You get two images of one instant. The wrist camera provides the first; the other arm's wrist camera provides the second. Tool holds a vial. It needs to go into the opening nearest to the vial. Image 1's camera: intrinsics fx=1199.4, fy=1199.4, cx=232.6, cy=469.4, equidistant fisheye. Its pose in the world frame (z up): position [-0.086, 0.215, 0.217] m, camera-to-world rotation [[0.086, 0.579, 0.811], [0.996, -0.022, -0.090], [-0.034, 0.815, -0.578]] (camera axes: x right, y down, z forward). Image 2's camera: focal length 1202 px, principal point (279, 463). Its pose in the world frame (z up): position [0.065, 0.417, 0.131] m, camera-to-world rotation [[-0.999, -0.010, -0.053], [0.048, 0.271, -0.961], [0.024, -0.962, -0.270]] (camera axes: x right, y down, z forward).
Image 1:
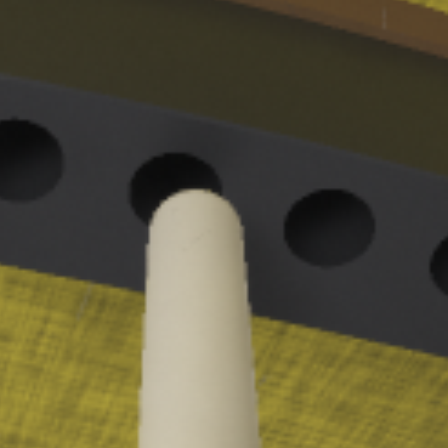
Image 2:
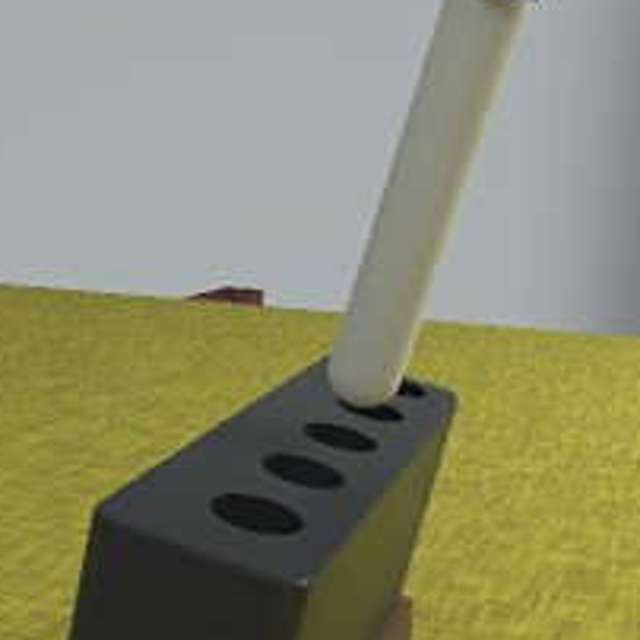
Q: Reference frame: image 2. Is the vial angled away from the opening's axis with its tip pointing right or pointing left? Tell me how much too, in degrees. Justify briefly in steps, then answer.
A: Tip at (354, 404)
50 mm back along its center line: (438, 144)
If it were straight, that would be at (424, 140)
The difference has a component of 15.1 px right
At about 5.63 px/mm, that's 15.1 / 5.63 = 2.7 mm
Its rear end leans asin(2.7 / 50) = 3° that way, so its tip points left
Answer: left, 3°
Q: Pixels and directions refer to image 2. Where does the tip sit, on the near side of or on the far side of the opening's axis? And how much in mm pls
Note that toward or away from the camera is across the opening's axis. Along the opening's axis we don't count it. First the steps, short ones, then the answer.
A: Image 2: tip at (354, 404), opening at (340, 437)
Image 1: tip at (195, 214), opening at (175, 194)
Let g be the gap along the axis, d the offset away from image 2's camera, and s the offset to the right in image 2
s ≈ 1.0 mm
In image 2 it looks 6.7 mm out along the axis: 0.96 g + 0.29 d = 6.7
In image 1 it looks 3.2 mm across the axis (right is positive): -1.0 d + 0.03 s = 3.2
Solving: g = 7.9 mm, d = -3.2 mm
Answer: near side, 3.2 mm
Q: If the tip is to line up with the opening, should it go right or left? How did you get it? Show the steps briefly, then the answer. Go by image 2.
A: Tip at (354, 404), opening at (340, 437)
Gap along the axis ≈ 8.0 mm
Pushed straight in, it lands at (344, 442)
Its miss has a component of 5.2 px right
Scale that way ≈ 5.14 px/mm
Offset = 5.2 / 5.14 = 1.0 mm
Answer: left
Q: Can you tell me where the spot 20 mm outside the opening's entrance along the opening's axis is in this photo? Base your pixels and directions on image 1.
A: (173, 261)
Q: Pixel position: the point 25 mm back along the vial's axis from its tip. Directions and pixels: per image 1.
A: (196, 298)
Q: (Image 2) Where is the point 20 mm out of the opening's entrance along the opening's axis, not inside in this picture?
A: (366, 339)
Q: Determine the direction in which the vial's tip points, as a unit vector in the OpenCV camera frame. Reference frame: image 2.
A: [-0.28, 0.90, 0.33]
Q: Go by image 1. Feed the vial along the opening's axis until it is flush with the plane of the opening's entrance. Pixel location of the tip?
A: (195, 189)
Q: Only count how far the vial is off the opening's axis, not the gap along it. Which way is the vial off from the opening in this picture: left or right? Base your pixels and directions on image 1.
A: right
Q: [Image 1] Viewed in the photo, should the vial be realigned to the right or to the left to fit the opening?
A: Left
